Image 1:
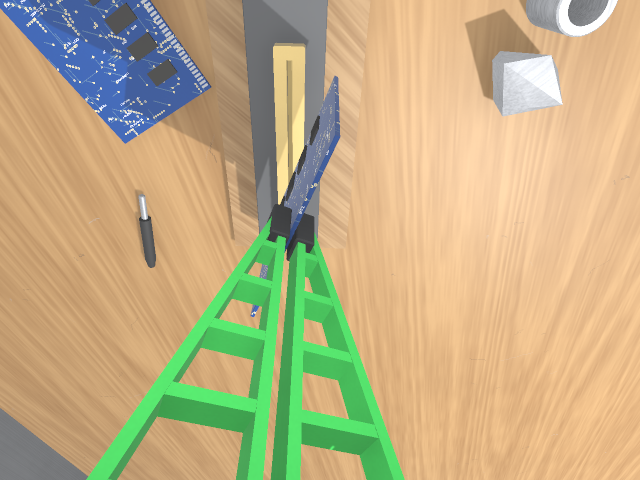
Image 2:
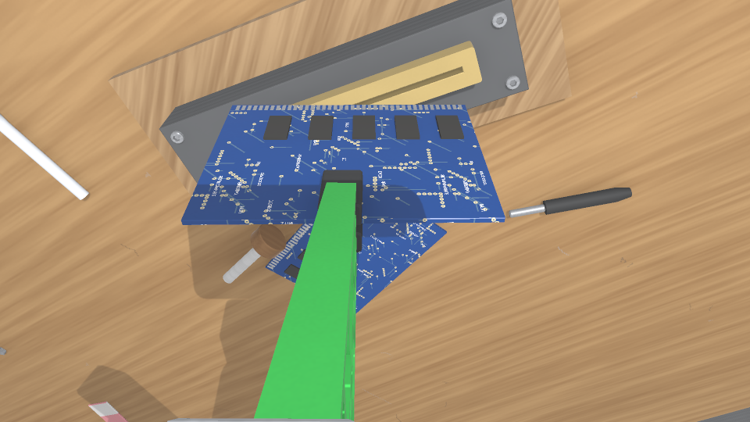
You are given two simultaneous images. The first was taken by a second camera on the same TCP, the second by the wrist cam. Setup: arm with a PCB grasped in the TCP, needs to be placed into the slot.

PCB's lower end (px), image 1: (300, 160)
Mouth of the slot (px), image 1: (290, 150)
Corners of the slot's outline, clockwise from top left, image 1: (286, 64), (291, 64), (292, 217), (288, 217)
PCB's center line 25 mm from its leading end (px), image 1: (296, 186)
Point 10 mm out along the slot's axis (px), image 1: (289, 159)
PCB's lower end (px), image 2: (349, 106)
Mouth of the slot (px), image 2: (356, 106)
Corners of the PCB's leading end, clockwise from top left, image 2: (237, 104), (459, 104), (459, 108), (238, 109)
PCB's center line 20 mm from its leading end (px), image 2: (348, 135)
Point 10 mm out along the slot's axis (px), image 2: (355, 118)
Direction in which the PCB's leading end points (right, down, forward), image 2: [-0.02, -0.62, 0.78]
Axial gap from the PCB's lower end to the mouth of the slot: 11 mm
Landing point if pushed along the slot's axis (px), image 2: (350, 94)
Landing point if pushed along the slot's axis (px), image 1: (301, 150)
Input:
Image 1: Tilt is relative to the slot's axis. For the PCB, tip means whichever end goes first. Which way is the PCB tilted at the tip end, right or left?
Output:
Right
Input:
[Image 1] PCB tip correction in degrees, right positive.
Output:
-2.4
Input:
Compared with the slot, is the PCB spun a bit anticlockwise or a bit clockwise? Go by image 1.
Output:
clockwise
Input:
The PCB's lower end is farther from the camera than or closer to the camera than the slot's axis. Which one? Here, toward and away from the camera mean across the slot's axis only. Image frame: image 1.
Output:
Closer
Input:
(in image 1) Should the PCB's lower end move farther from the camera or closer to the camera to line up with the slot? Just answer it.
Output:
Farther
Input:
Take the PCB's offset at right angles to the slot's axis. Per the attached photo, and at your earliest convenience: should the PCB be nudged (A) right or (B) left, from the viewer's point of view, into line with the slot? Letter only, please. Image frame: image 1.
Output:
B
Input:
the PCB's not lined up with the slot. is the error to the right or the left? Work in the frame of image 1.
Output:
to the right
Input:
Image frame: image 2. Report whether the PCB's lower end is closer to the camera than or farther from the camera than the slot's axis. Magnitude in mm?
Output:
5 mm closer
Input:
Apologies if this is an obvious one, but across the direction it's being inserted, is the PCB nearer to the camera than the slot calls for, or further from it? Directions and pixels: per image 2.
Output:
nearer
